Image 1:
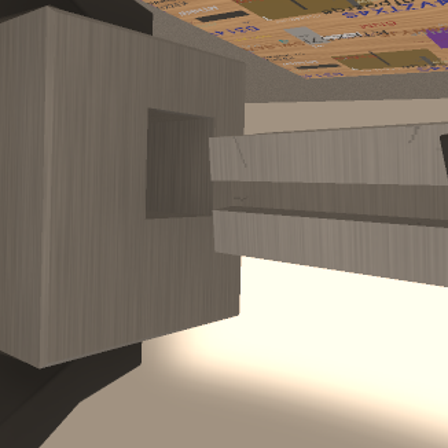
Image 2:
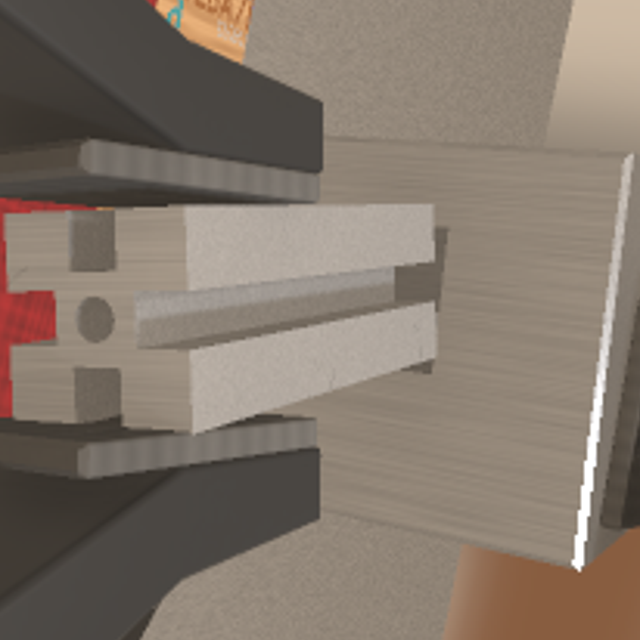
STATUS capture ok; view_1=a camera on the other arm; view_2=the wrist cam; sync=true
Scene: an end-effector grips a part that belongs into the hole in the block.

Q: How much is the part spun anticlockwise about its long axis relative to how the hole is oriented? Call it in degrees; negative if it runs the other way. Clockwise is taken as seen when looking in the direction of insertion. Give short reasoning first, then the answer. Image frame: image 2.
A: Across its tip, its midline runs from (361, 207) to (365, 355)
Matched to the hole, that would run from (370, 207) to (357, 354)
So it's rolled about 7° anticlockwise
Final answer: 7
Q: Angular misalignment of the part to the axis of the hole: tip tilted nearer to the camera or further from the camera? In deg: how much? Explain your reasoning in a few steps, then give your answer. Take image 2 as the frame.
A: If it were straight, the part would be seen about 23° from end-on
It's seen about 23° from end-on
Its rear end leans 23 - 23 = 0°
Final answer: 0°
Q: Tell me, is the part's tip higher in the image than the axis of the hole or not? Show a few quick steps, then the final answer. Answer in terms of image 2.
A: Tip at (363, 281), hole at (370, 292)
Gap along the axis ≈ 10.2 mm
Pushed straight in, it lands at (400, 282)
Its miss has a component of 10.8 px toward the top of the picture
Scale that way ≈ 9.15 px/mm
Offset = 10.8 / 9.15 = 1.2 mm
Final answer: yes
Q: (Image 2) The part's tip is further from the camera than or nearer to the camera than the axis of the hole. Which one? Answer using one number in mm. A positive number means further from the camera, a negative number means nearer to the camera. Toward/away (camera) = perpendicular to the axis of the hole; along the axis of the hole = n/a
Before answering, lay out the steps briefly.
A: Image 2: tip at (363, 281), hole at (370, 292)
Image 1: tip at (246, 188), hole at (182, 165)
Let g be the gap along the axis, d the offset away from image 2's camera, and s the offset downward in image 2
s ≈ -1.2 mm
In image 2 it looks 0.7 mm out along the axis: 0.38 g + 0.93 d + 0.01 s = 0.7
In image 1 it looks 8.9 mm out along the axis: 0.77 g - 0.05 d - 0.63 s = 8.9
Solving: g = 10.4 mm, d = -3.5 mm
Final answer: -3.5
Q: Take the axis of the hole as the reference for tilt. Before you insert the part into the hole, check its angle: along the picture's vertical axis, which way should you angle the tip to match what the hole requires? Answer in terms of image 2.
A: Down
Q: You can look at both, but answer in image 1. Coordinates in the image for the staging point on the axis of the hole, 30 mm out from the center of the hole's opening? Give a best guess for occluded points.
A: (397, 164)
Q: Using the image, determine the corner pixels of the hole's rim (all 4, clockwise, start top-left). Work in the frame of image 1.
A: (147, 107), (214, 117), (212, 216), (145, 219)
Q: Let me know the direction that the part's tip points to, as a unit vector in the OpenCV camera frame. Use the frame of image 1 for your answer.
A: [-0.62, -0.02, 0.78]
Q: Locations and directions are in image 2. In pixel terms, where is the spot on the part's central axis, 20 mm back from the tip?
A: (272, 294)
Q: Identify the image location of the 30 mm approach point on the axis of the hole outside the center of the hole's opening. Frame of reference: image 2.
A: (240, 294)
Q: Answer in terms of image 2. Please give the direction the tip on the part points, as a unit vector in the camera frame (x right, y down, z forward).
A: [0.52, -0.07, 0.85]
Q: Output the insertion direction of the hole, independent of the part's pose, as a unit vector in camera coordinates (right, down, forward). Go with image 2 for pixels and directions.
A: [0.51, -0.01, 0.86]
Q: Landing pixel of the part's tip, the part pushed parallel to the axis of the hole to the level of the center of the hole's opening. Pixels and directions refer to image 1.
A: (188, 186)
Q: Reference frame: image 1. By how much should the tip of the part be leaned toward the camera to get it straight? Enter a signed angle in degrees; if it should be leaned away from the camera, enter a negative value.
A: 3°
